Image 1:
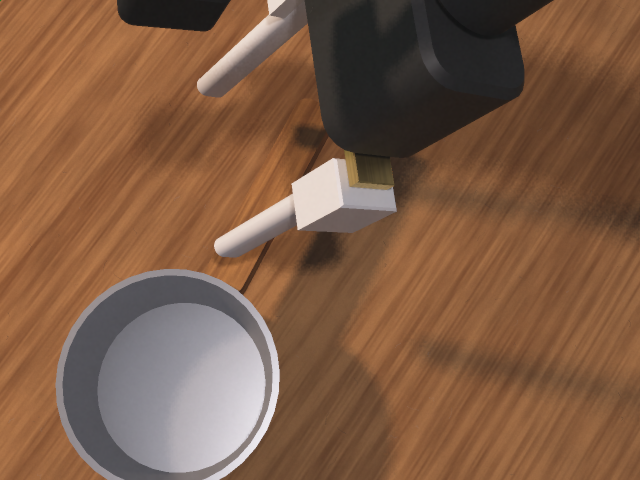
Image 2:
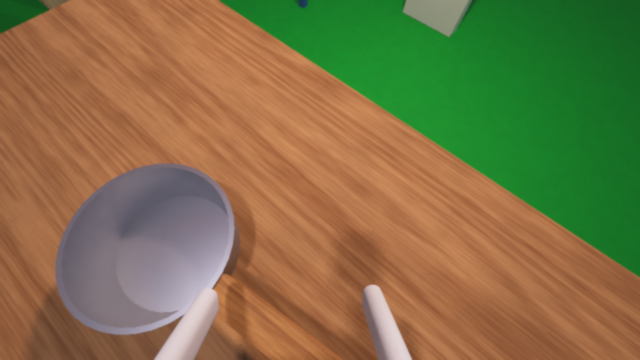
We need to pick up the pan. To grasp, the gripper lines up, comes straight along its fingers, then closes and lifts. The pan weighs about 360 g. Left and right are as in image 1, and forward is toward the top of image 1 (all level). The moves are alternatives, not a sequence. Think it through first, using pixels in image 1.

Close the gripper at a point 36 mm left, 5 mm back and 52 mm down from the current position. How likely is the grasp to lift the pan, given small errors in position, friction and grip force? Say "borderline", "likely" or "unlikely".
Open fingertips: (159, 142) and (172, 270)
Their height above the table: 24 mm
Way in: a finger hits the pan at (202, 274).
Answer: unlikely

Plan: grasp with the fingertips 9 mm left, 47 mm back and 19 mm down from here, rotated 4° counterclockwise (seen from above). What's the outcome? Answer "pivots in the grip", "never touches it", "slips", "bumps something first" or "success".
Open fingertips: (191, 197) and (216, 337)
Their height above the table: 56 mm
Way in: clear.
Between the pads: nothing. They close 7 mm short of it.
Answer: never touches it

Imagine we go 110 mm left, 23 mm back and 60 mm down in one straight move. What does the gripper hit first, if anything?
Path of the gripper's tip: (218, 166) to (35, 241)
Height above the table: 75 mm to 15 mm
After 54 mm, a finger hits the pan at (155, 277).
Answer: The pan
